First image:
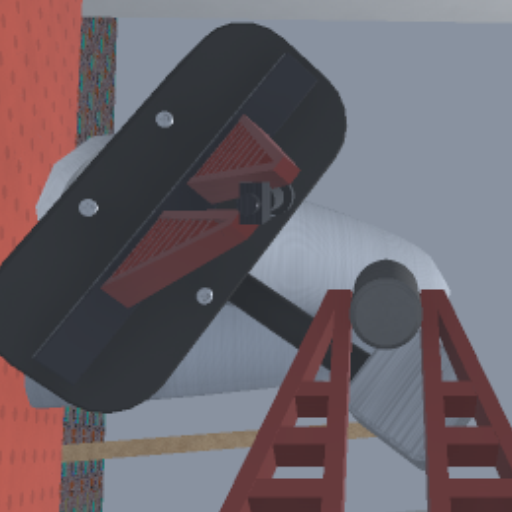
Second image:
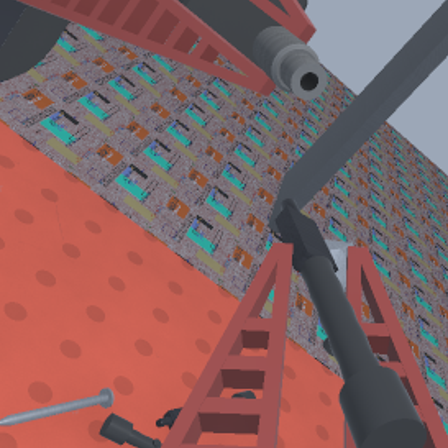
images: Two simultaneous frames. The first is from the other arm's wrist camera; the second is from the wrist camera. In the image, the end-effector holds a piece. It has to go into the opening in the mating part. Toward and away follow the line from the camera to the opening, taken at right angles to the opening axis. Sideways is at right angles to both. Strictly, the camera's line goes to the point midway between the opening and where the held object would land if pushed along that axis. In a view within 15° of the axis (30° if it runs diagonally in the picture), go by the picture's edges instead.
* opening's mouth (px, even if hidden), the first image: [386, 280]
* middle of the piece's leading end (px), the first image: [246, 204]
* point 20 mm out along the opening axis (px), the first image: [386, 260]
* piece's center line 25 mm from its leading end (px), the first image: [260, 200]
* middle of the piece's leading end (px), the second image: [288, 205]
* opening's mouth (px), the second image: [309, 81]
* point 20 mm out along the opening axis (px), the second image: [347, 118]
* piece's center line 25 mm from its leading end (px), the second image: [317, 271]
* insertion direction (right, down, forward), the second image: [-0.38, -0.44, 0.81]
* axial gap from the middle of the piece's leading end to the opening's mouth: 0.3 mm
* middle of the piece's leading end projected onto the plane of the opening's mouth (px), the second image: [287, 204]
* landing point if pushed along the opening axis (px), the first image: [246, 205]
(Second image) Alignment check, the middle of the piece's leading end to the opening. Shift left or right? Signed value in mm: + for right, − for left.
19.7
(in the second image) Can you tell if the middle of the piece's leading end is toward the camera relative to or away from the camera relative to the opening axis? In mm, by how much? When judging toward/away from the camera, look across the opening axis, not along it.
20.1 mm away
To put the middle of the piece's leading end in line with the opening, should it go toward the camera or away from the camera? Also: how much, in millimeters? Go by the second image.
20.1 mm toward
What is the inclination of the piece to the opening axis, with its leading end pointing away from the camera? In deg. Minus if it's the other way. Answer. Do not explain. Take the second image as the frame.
3
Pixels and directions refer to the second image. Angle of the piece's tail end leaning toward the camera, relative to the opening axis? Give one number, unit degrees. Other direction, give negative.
3
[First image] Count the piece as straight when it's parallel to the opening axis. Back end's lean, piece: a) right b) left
b
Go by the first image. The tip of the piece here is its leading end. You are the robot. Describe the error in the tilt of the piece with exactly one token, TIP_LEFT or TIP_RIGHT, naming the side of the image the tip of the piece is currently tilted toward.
TIP_RIGHT
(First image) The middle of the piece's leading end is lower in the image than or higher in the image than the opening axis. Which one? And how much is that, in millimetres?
13.6 mm higher
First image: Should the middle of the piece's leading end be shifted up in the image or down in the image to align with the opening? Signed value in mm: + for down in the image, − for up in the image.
13.6
